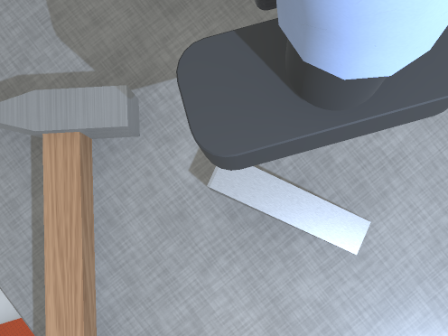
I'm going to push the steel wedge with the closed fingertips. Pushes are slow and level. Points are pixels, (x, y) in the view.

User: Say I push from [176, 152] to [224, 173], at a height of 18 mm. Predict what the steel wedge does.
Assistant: It slides along with almost no turn.
